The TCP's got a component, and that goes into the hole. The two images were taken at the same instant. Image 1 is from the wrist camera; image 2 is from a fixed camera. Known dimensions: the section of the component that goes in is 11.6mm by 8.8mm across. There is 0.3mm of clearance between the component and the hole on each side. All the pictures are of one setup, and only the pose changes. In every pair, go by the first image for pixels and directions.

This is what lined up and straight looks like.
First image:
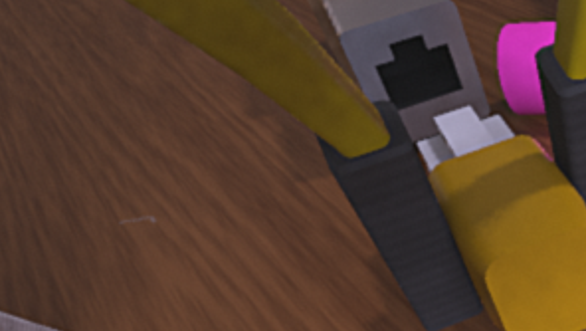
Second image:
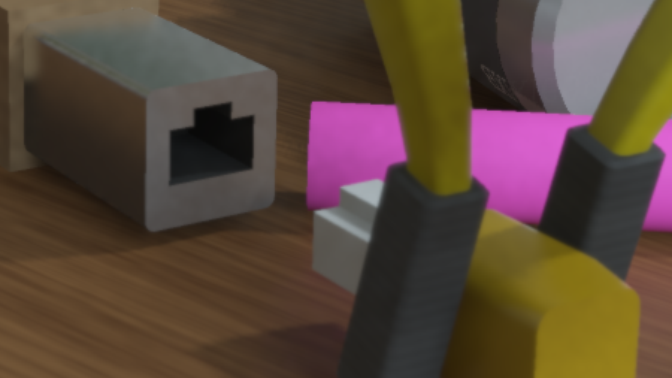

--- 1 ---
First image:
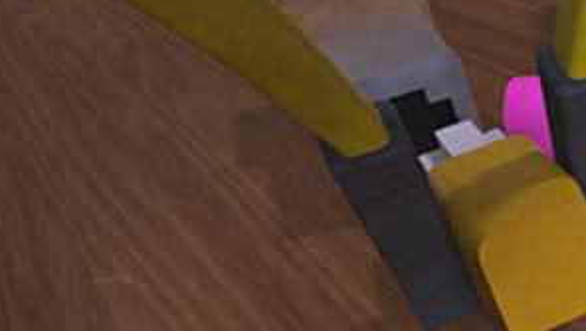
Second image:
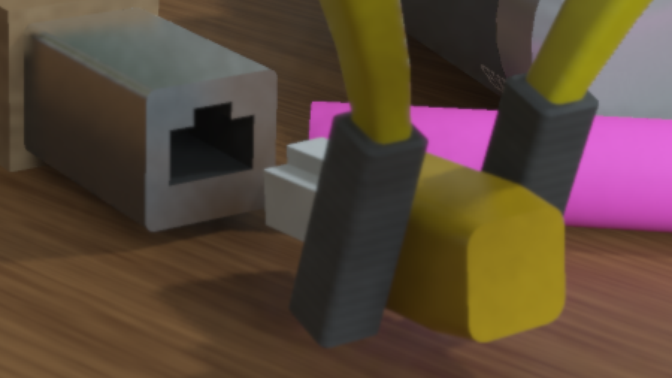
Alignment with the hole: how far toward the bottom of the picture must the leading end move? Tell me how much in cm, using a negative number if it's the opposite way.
0.00
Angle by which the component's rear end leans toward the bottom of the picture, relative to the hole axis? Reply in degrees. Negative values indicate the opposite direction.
-4
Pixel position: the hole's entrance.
(421, 133)

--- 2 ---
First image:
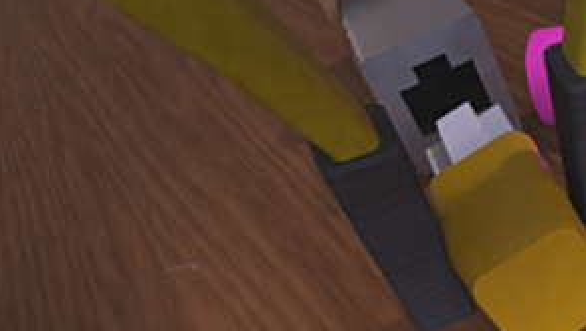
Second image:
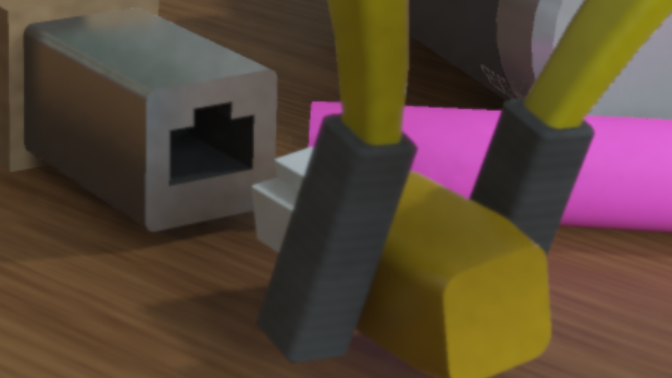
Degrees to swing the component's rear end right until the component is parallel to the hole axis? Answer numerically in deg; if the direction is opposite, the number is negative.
2
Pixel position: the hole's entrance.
(447, 99)

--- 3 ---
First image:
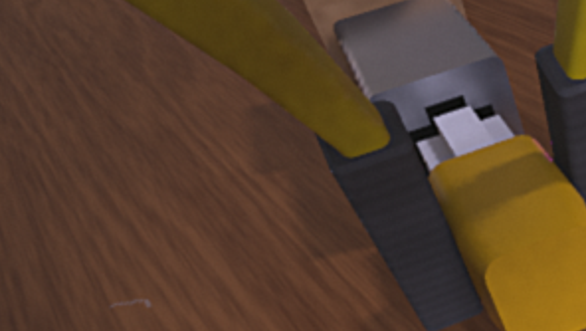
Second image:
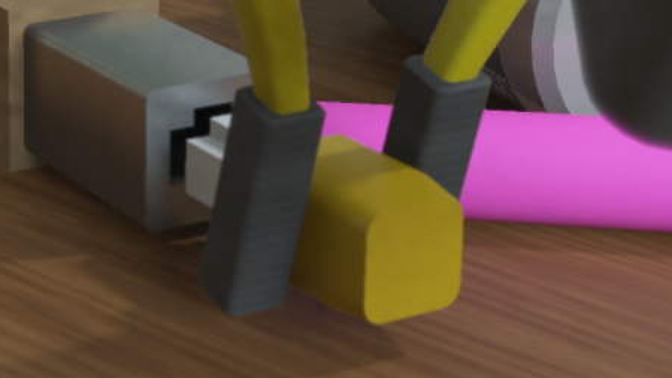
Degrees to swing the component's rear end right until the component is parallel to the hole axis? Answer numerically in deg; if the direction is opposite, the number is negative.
0
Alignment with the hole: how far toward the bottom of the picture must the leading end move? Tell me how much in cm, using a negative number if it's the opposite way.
-0.01
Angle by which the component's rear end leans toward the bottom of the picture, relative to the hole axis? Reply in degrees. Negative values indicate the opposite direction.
0
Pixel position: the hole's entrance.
(459, 143)

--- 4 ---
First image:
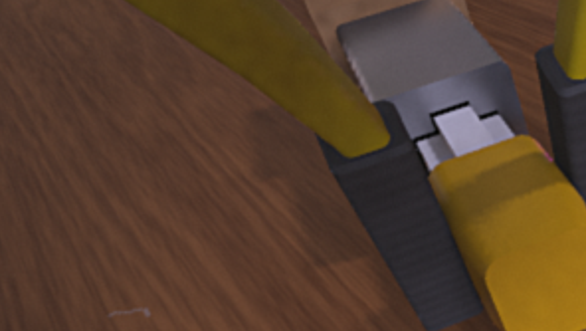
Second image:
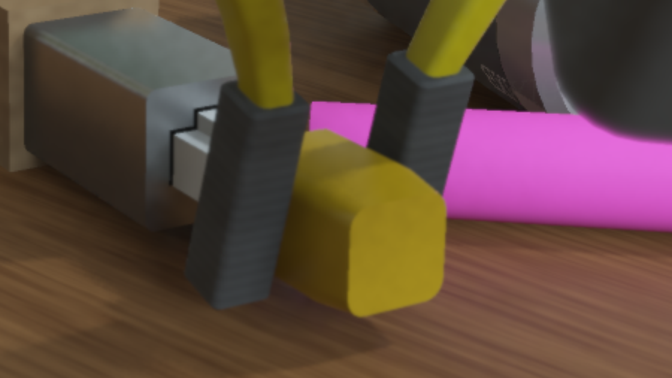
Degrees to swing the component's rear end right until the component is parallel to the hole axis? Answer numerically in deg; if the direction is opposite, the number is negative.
0
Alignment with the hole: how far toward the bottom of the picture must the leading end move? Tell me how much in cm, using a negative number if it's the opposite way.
-0.02
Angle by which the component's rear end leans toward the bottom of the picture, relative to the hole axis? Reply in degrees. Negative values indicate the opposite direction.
0
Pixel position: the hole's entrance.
(464, 149)

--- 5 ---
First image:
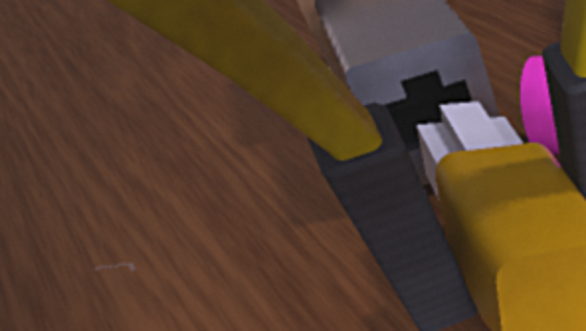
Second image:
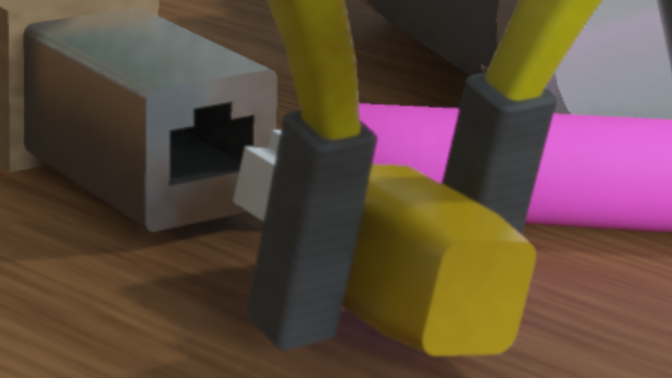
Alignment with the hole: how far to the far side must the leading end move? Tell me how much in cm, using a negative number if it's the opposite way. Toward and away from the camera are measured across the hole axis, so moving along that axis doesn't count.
0.02
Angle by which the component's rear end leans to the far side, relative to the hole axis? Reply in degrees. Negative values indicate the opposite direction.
2
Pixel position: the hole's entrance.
(434, 116)
